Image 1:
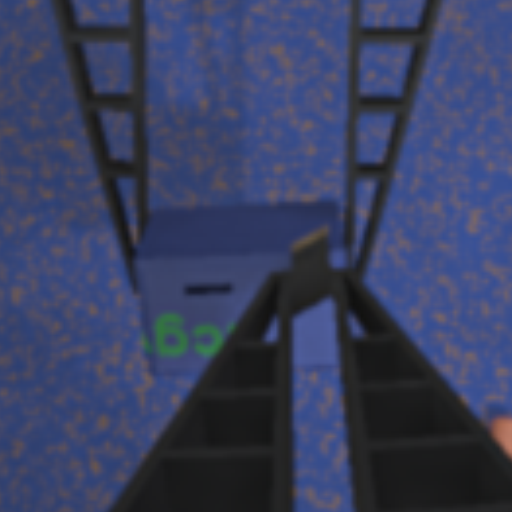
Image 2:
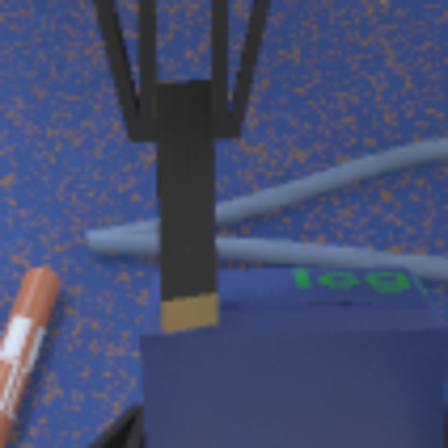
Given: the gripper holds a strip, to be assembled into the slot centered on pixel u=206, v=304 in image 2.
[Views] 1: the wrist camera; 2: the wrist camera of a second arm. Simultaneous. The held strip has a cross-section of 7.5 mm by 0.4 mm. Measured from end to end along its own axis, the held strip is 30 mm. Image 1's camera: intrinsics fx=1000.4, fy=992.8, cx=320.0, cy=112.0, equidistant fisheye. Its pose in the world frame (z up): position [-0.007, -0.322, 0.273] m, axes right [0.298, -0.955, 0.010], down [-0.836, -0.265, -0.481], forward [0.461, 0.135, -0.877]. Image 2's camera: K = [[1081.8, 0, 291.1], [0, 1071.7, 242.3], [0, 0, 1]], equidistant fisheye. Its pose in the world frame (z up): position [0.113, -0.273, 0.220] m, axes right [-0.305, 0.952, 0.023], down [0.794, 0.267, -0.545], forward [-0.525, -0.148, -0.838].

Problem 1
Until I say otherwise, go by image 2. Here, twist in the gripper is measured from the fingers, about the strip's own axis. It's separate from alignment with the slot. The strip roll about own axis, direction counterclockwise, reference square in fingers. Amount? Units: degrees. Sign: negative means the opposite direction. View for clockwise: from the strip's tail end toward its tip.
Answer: 28
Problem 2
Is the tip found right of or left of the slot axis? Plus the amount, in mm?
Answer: left, 2.1 mm
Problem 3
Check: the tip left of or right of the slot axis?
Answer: left
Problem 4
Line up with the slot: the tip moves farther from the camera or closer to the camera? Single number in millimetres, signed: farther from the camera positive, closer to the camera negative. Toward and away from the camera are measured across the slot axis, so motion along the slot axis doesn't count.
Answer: 9.9
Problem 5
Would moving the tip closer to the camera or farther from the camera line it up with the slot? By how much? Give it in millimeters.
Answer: farther, 9.9 mm
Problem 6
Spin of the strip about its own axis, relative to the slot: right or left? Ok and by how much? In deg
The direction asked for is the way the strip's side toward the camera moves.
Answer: right, 28°
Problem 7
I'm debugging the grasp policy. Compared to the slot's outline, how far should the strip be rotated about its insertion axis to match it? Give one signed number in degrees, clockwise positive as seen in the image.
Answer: 28°
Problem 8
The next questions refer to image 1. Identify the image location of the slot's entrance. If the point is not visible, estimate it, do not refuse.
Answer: (302, 286)
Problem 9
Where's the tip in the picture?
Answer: (309, 236)
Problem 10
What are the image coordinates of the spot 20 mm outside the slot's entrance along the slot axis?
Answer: (303, 334)
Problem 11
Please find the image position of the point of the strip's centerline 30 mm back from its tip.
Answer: (313, 305)
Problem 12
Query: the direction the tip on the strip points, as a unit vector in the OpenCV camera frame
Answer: [-0.03, -0.24, 0.97]
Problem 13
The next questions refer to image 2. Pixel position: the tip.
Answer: (190, 328)
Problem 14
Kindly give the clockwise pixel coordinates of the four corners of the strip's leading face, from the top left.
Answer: (161, 332), (216, 322), (218, 323), (163, 333)
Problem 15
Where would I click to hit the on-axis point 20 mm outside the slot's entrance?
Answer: (203, 154)
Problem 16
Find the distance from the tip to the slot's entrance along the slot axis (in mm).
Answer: 0.2 mm
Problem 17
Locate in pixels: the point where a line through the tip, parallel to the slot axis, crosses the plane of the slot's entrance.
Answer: (190, 329)
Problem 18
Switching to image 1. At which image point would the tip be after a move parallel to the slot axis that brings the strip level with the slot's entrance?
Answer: (309, 235)
